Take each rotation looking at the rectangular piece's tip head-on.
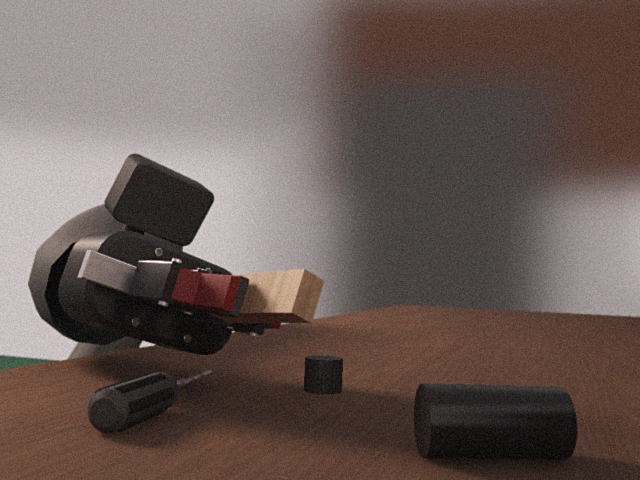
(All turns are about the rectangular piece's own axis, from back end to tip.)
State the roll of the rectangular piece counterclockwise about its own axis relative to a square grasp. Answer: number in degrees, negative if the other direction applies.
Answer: -6
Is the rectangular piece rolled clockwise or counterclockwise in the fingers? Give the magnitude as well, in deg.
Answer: Clockwise, 6 degrees
